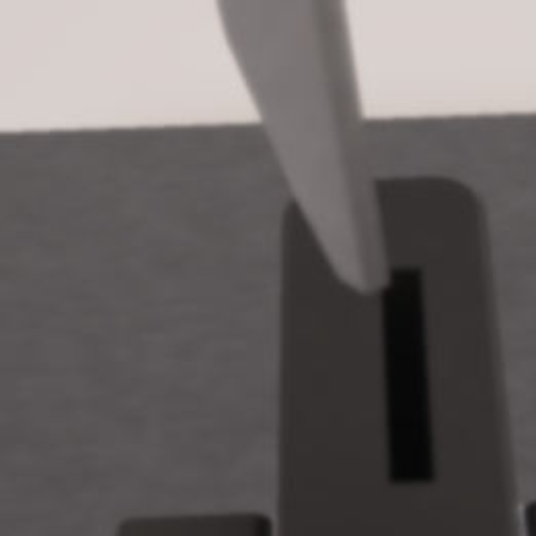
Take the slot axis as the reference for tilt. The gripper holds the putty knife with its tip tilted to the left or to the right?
The tip is tilted to the right.
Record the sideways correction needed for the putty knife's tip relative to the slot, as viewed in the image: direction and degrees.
Left, 4°
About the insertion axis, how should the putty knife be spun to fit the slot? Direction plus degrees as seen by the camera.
CW 23°
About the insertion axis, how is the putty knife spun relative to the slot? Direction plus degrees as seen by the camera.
CCW 23°
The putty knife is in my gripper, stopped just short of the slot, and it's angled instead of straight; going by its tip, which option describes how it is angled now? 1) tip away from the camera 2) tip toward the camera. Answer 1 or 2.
1
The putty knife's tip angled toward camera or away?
away
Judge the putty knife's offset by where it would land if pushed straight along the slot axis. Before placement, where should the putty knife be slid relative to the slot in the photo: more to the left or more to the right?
It should be slid more to the right.
